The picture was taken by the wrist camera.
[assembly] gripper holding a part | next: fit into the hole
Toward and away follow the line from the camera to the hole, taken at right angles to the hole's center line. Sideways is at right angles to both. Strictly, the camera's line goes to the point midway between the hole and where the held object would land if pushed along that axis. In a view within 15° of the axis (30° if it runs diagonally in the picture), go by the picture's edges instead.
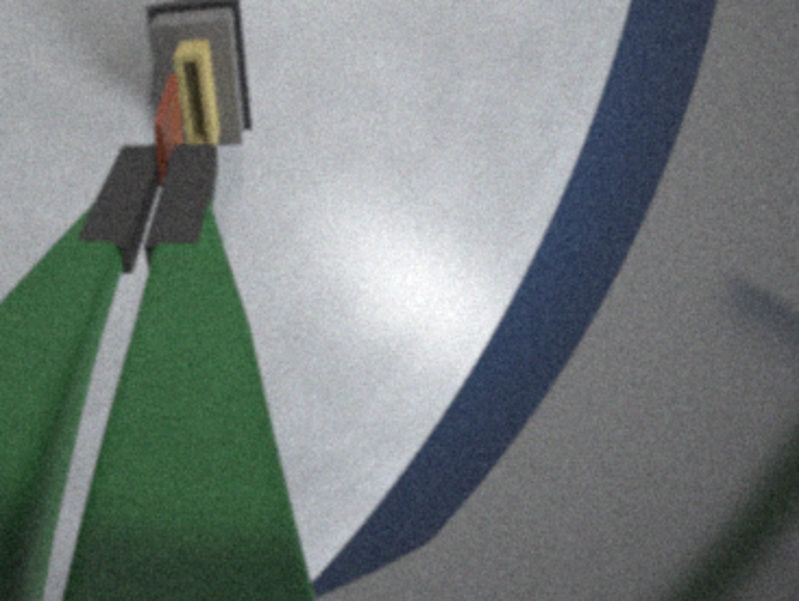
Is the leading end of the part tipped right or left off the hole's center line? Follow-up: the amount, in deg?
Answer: left, 3 degrees
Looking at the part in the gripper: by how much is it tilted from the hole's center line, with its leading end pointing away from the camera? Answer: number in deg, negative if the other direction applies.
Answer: 1
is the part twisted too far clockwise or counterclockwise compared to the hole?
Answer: clockwise
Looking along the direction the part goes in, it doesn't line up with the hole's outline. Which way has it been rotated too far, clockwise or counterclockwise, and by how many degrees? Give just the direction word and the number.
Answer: clockwise 4
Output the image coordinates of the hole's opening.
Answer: (195, 104)
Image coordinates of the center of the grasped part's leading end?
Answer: (176, 116)
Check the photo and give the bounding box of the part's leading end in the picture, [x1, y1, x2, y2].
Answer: [169, 73, 184, 155]
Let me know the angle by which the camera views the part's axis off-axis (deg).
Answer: 24 degrees
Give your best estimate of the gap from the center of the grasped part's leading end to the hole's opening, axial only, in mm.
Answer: 8.5 mm
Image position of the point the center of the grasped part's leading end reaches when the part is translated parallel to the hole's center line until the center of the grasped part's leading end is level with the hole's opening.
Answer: (181, 104)
